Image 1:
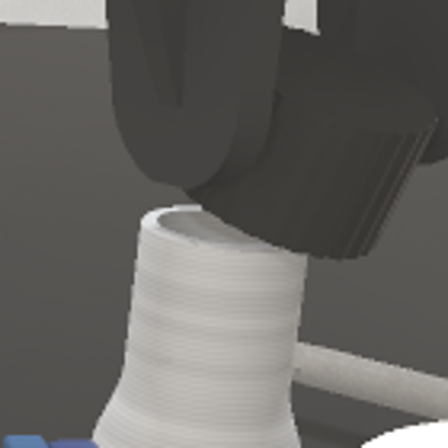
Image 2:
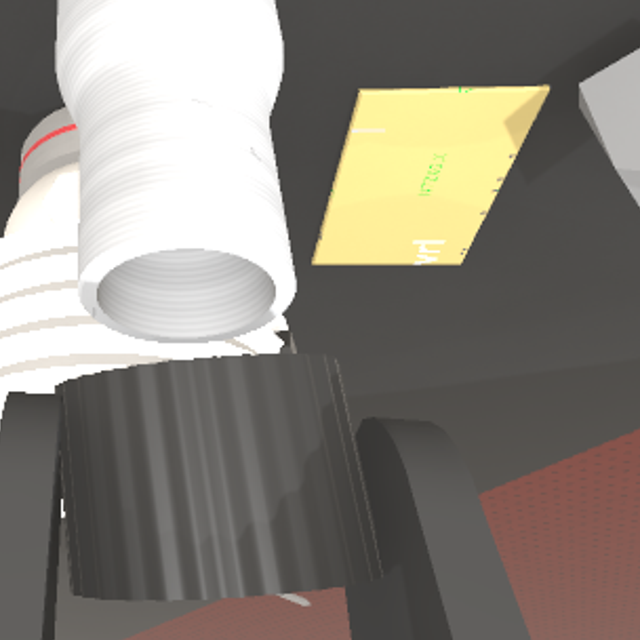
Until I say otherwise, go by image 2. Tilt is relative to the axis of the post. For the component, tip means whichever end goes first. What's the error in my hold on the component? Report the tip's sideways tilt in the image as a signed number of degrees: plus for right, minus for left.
-4°
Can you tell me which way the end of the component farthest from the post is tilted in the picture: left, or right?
Right
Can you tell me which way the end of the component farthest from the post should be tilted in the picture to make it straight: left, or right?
Left
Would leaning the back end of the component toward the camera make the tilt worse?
No
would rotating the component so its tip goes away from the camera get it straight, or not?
yes
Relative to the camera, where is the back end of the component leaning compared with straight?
Away from the camera
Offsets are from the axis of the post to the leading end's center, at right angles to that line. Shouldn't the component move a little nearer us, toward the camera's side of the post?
Yes
